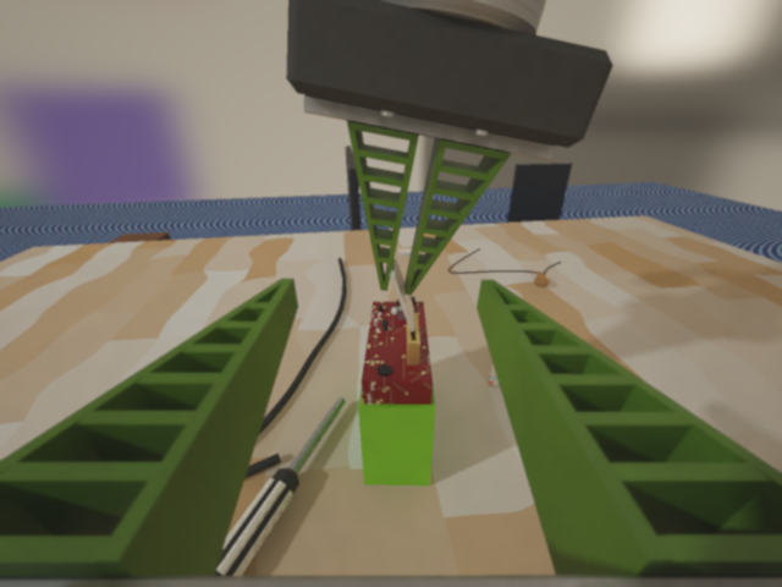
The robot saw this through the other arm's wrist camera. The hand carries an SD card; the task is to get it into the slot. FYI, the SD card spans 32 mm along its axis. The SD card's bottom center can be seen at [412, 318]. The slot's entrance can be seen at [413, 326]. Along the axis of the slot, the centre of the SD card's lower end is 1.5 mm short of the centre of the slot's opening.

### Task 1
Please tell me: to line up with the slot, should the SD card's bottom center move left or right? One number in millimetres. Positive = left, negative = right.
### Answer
0
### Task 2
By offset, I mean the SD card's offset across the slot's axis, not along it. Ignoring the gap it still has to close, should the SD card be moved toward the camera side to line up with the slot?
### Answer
Yes
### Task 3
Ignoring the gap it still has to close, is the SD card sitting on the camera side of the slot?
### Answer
No
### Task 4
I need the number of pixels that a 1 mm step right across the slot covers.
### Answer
1.9
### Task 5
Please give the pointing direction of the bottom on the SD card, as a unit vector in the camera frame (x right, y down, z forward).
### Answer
[0.33, 0.84, 0.43]
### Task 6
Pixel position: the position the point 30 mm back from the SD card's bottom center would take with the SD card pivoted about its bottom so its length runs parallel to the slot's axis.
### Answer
[413, 267]
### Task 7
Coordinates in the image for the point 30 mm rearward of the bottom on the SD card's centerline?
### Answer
[394, 269]
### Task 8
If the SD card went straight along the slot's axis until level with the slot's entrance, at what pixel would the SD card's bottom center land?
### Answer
[412, 321]
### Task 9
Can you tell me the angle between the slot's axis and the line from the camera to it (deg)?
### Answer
56 deg
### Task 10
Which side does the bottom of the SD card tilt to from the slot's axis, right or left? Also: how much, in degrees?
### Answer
Right, 19 deg
